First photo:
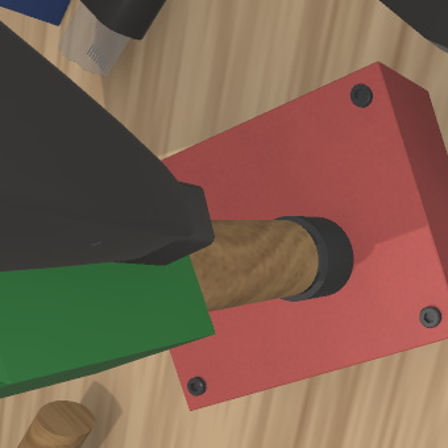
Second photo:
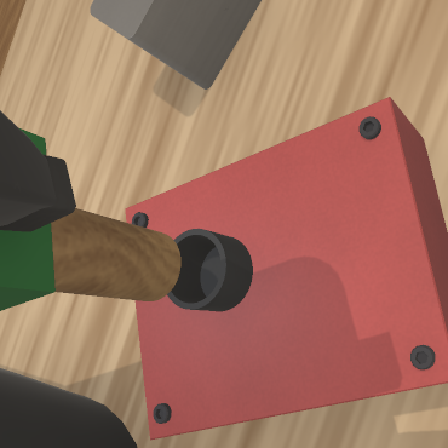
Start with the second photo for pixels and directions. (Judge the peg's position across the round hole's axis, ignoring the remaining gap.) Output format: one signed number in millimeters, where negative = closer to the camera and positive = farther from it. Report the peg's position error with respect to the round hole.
4.2
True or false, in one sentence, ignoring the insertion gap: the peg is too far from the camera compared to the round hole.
True, it is too far from the camera.
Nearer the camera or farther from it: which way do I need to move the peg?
Nearer the camera.
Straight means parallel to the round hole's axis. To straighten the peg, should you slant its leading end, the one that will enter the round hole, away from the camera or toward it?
toward
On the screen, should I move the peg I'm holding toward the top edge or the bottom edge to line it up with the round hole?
top
